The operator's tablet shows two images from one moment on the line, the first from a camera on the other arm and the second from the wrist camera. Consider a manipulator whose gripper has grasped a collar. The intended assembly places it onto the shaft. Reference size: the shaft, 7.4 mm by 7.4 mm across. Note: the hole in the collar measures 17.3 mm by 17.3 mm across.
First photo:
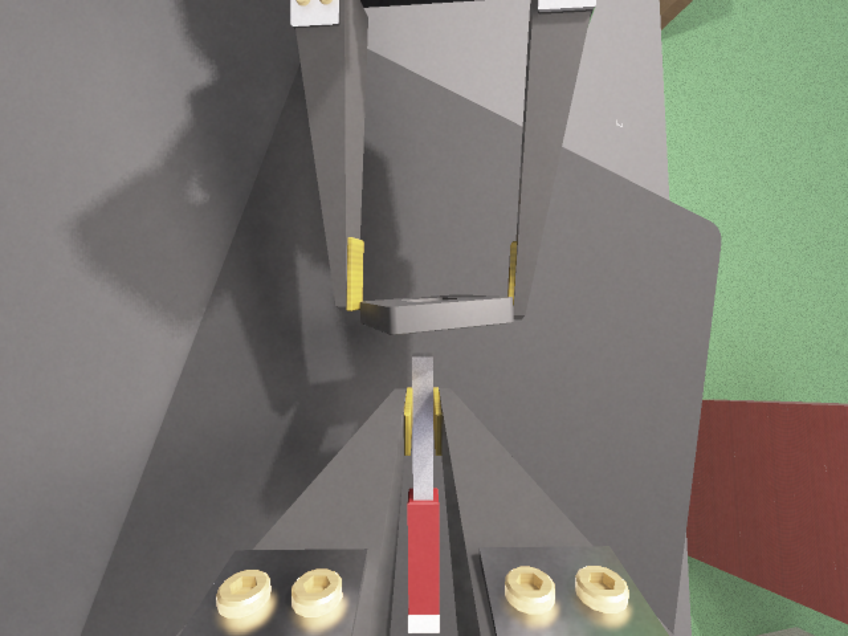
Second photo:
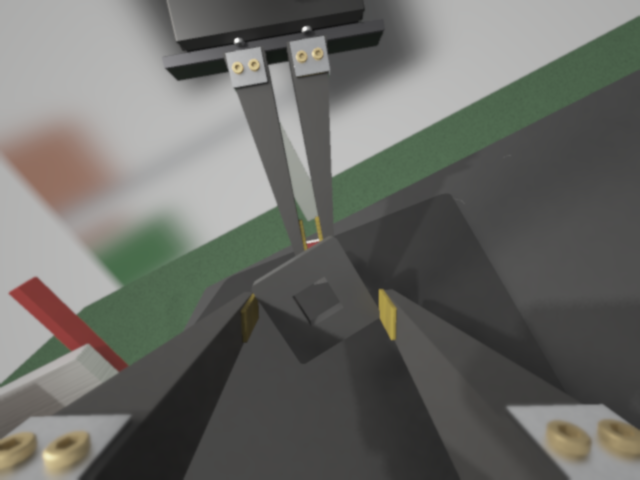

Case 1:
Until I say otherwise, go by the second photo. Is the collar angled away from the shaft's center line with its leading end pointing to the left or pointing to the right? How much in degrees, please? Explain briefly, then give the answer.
Leading end at x=316, y=296
10 mm back along its center line: x=318, y=302
If it were straight, that would be at x=317, y=303
The difference has a component of 1.0 px to the right
At about 2.19 px/mm, that's 1.0 / 2.19 = 0.5 mm
Its back end leans asin(0.5 / 10) = 3° that way, so its leading end points to the left
Final answer: 3° left
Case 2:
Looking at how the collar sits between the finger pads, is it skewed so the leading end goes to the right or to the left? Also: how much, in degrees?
5° left
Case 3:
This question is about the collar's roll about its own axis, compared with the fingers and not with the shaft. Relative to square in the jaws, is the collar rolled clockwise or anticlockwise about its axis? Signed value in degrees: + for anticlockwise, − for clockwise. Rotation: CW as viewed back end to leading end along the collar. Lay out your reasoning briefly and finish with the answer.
Across its leading end, its midline runs from x=277, y=321 to x=355, y=272
Square in the fingers, that would run from x=269, y=298 to x=361, y=294
So it's rolled about 30° anticlockwise
Final answer: 30
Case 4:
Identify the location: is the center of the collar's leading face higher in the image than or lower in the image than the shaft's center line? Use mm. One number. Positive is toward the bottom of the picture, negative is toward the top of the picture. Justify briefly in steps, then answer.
Leading end at x=316, y=296, shaft at x=319, y=276
Gap along the axis ≈ 10.9 mm
Pushed straight on, it lands at x=315, y=290
Its miss has a component of 14.0 px toward the bottom of the picture
Scale that way ≈ 1.87 px/mm
Offset = 14.0 / 1.87 = 7.5 mm
Final answer: 7.5
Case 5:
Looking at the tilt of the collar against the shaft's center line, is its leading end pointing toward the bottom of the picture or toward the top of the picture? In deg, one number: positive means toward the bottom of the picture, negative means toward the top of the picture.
1
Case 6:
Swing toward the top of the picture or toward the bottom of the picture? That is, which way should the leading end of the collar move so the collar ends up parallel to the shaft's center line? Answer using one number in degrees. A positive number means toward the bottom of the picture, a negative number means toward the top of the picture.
-1
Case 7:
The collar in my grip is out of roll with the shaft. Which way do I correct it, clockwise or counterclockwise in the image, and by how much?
Clockwise, by 20°.
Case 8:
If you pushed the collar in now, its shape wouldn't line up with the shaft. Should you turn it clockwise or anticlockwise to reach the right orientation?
Turn it clockwise.
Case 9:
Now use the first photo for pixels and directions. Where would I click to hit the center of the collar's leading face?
x=431, y=323
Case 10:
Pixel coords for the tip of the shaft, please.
x=422, y=355
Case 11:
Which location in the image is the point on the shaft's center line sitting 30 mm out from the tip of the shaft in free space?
x=422, y=271
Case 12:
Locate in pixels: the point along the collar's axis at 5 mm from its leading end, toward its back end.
x=430, y=309
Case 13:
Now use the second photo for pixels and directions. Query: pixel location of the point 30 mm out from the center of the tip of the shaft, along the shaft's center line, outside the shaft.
x=323, y=293
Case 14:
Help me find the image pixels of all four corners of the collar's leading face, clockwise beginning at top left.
x=251, y=283, x=332, y=233, x=377, y=309, x=301, y=357
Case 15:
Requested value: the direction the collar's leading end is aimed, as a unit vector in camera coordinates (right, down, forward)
[-0.10, -0.13, 0.99]
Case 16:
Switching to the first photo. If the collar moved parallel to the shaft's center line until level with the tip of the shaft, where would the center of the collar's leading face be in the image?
x=431, y=351
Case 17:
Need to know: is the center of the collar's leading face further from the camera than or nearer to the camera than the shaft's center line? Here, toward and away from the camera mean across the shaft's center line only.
Further
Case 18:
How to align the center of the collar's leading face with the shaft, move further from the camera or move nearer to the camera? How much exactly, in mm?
7.0 mm nearer
